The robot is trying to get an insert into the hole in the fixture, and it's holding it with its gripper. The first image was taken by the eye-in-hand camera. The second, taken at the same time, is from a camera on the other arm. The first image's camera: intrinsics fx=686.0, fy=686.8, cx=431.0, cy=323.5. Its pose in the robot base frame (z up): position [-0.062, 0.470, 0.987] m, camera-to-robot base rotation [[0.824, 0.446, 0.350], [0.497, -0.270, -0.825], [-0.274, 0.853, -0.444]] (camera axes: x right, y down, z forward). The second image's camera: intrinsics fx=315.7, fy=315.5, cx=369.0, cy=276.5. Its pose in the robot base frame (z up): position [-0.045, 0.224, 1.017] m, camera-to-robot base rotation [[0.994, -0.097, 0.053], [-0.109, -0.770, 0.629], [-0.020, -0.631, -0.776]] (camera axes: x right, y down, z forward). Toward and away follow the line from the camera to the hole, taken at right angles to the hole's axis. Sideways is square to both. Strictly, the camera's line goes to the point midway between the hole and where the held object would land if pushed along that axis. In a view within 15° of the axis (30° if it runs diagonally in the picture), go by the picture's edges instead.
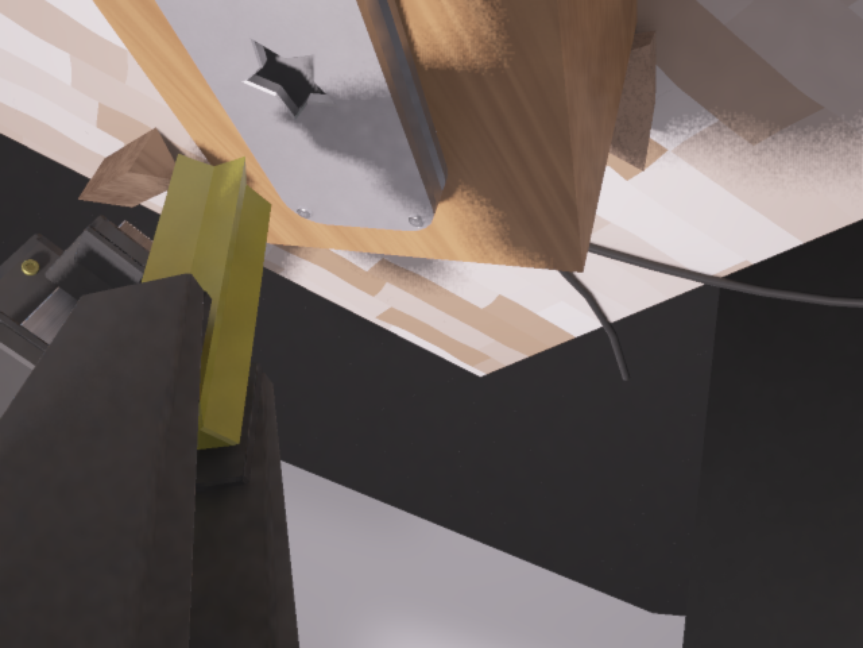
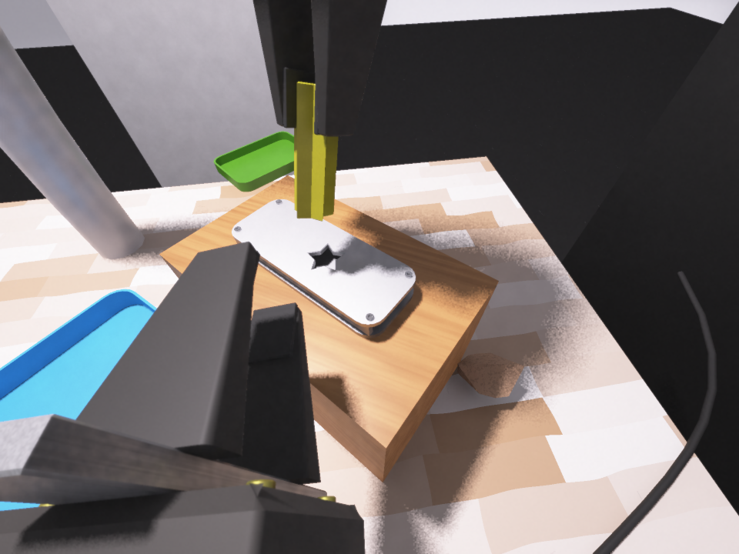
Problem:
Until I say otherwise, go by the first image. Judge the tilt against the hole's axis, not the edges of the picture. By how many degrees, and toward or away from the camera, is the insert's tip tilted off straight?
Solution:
20 degrees, away from the camera.

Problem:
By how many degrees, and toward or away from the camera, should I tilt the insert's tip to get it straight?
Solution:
20 degrees, toward the camera.

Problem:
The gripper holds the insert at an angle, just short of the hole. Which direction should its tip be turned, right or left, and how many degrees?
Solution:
Right, 10 degrees

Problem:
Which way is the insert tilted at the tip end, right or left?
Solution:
Left
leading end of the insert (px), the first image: (219, 188)
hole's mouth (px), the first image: (288, 81)
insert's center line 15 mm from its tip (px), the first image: (207, 242)
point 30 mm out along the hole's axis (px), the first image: (231, 189)
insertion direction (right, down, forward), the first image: [0.27, -0.85, 0.44]
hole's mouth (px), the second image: (325, 257)
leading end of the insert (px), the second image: (312, 214)
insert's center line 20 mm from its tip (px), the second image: (314, 172)
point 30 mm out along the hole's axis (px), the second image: (317, 216)
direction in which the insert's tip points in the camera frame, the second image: [-0.11, 0.86, 0.49]
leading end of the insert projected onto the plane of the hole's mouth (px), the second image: (321, 258)
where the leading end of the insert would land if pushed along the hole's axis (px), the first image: (279, 77)

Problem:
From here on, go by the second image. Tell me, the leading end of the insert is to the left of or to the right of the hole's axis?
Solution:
left

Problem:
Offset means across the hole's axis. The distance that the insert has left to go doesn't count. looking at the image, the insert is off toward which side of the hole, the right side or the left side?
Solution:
the left side
